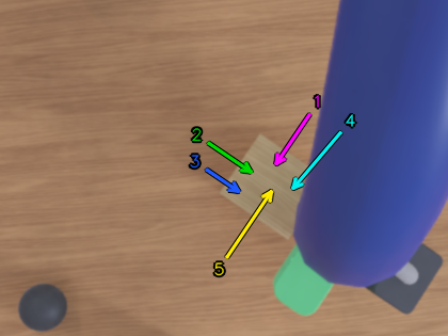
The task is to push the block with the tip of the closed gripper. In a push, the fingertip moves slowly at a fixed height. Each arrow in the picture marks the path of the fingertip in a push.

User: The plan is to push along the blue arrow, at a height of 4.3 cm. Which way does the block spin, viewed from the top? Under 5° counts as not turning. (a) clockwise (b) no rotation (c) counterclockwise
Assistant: c
